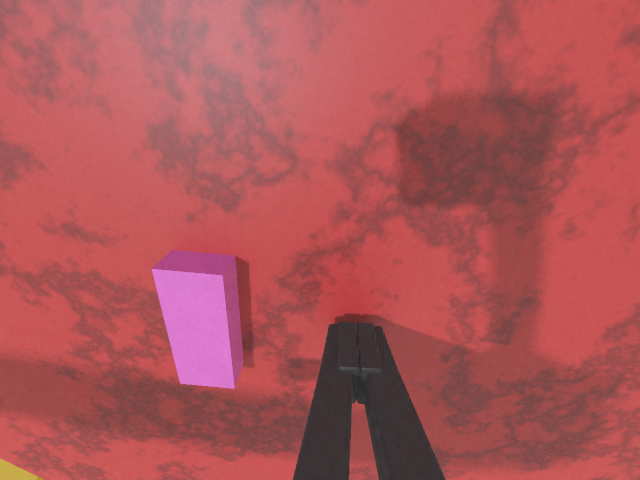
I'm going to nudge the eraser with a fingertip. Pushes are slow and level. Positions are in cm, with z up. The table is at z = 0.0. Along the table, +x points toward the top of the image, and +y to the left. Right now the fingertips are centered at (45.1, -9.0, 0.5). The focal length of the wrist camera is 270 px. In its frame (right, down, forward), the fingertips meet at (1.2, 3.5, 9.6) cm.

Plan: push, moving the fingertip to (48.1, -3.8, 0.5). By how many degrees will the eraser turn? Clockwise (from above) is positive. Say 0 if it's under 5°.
-36
